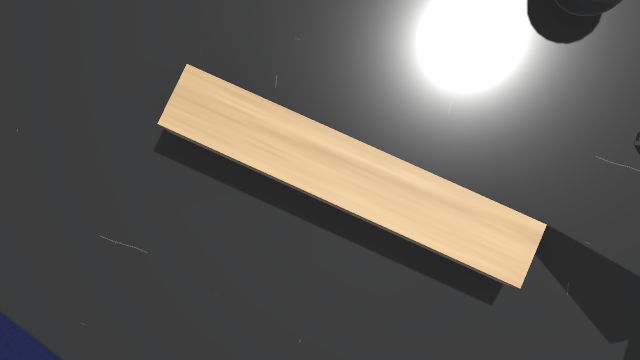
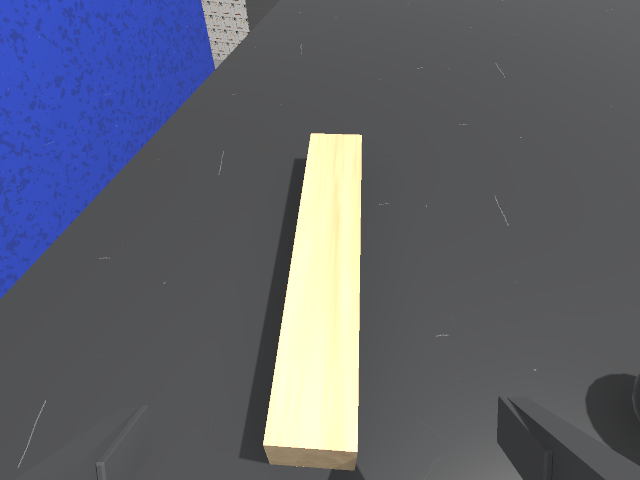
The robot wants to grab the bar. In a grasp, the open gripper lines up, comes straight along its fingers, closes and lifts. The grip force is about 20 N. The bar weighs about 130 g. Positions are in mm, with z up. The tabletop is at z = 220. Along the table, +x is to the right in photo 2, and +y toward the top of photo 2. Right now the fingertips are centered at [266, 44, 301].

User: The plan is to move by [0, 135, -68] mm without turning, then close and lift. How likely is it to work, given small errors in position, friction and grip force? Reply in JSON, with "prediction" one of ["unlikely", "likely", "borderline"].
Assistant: {"prediction": "likely"}

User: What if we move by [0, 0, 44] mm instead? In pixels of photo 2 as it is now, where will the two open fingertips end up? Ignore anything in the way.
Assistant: [84, 353] and [559, 341]

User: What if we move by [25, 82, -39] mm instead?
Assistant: [273, 277] and [477, 271]

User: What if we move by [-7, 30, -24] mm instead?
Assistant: [172, 366] and [436, 359]

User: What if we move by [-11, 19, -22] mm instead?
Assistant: [152, 394] and [431, 387]

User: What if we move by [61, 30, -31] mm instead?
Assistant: [354, 374] and [611, 367]
